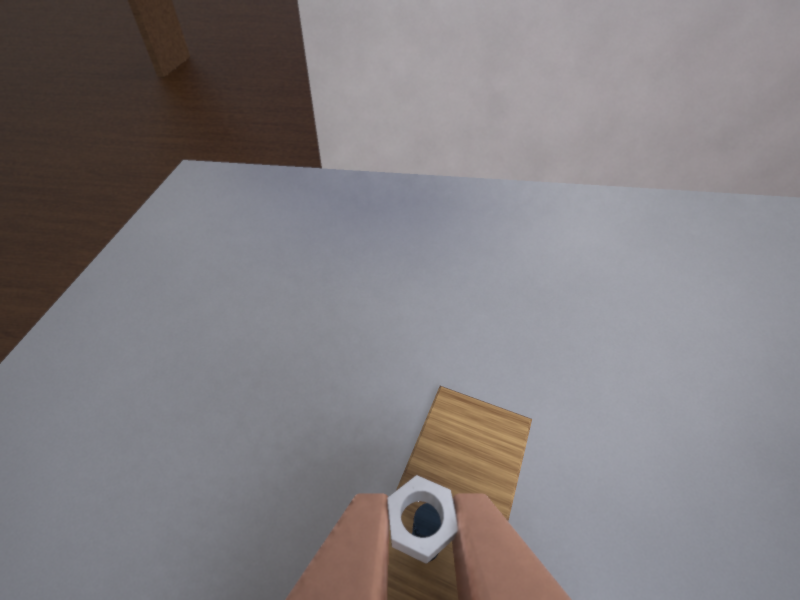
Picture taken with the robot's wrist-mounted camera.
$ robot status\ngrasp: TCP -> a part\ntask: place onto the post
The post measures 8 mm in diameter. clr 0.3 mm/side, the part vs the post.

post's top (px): (430, 519)
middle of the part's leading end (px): (420, 523)
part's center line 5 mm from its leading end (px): (421, 516)
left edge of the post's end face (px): (414, 516)
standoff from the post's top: 1.11 cm
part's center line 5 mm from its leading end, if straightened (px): (421, 515)
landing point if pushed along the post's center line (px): (418, 537)
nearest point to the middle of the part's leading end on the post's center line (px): (433, 504)
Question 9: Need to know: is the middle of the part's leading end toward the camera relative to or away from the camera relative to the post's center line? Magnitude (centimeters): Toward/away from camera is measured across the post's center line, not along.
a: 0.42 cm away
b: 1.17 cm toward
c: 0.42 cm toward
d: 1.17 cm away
c
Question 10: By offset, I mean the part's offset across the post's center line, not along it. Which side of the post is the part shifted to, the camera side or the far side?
The camera side, 4.2 mm.
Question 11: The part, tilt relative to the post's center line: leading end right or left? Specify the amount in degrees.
0°
